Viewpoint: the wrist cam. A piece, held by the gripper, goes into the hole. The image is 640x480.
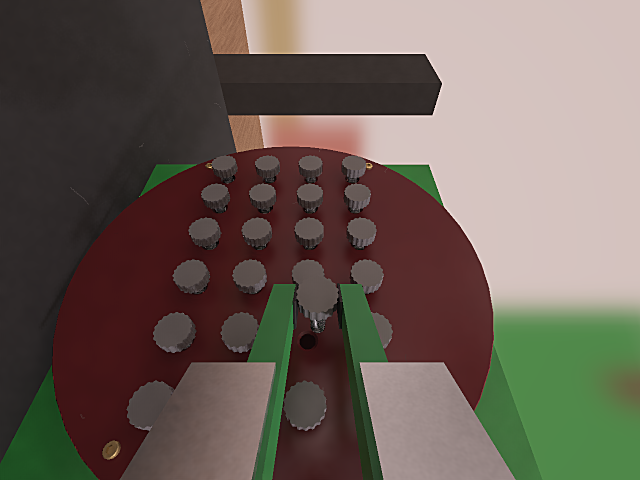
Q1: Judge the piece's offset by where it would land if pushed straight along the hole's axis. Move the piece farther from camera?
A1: No
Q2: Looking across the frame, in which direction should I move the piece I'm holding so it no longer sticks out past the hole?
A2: To the left.
